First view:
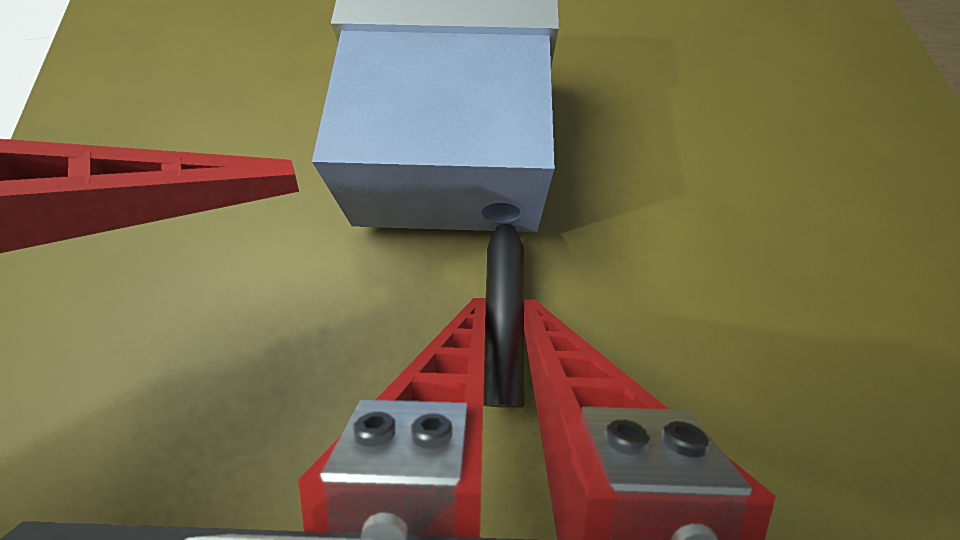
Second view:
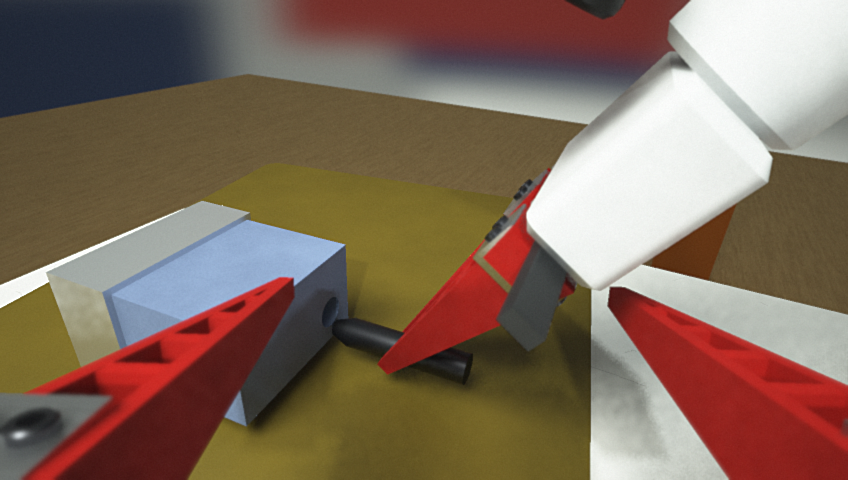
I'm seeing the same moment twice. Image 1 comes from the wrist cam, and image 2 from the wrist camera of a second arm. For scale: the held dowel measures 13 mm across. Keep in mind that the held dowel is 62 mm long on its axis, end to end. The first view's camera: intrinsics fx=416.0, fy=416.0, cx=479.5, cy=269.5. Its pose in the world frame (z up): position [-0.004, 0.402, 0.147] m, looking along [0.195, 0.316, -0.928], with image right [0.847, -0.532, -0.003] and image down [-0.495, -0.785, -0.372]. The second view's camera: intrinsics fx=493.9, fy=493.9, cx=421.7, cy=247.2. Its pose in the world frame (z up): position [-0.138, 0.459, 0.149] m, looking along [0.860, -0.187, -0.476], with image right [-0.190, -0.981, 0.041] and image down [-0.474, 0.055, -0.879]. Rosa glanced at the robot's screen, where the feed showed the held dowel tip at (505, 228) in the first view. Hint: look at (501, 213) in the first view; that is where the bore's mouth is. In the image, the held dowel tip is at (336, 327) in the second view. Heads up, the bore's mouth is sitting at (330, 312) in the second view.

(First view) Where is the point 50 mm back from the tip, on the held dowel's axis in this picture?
(503, 368)

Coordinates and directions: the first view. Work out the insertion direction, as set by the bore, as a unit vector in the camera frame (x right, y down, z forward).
[0.04, -0.93, 0.37]

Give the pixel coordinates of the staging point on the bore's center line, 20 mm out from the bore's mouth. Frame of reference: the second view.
(371, 324)

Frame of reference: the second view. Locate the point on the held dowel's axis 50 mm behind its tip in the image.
(441, 360)

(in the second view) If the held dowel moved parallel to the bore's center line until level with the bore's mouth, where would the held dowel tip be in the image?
(334, 326)

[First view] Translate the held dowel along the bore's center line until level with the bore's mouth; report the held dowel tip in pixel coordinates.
(505, 226)

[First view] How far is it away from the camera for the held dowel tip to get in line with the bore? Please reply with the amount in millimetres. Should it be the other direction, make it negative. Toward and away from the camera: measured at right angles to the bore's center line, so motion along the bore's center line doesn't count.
-9

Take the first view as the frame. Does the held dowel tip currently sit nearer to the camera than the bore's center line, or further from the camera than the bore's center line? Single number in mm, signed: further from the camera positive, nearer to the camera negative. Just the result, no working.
9

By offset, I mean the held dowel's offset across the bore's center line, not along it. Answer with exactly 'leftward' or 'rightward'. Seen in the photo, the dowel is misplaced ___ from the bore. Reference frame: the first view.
rightward

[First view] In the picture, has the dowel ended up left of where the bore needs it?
No

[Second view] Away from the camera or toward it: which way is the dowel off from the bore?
away
